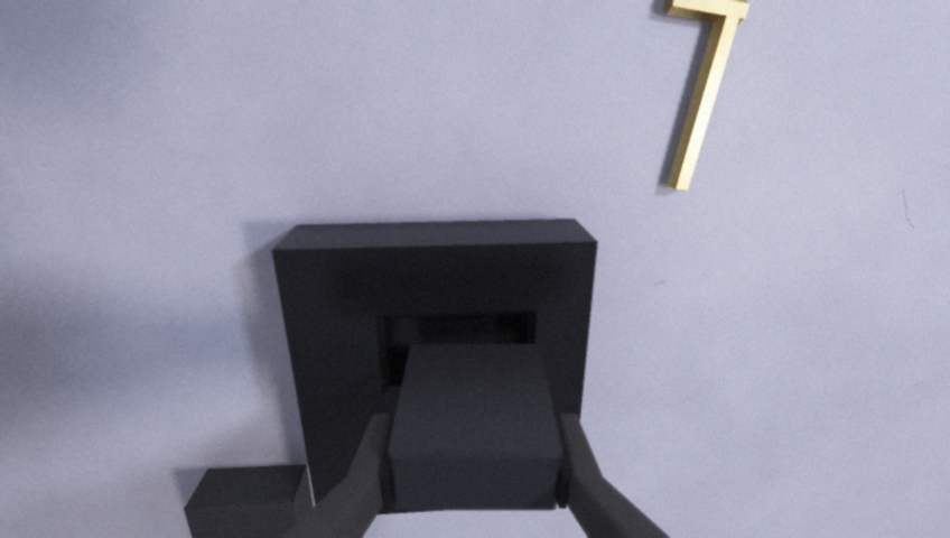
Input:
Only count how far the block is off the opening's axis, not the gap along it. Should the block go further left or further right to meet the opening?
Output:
left
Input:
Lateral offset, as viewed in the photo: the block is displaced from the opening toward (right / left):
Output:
Right
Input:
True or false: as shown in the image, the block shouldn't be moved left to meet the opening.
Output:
False
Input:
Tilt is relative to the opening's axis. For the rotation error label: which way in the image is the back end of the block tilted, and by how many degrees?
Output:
Left, 4°
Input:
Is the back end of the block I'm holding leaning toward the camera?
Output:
No.
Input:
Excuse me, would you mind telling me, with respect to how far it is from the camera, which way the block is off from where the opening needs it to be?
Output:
Too far from the camera
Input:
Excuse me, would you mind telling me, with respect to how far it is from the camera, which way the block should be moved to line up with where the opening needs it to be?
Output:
Nearer the camera
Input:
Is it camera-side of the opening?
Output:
No.
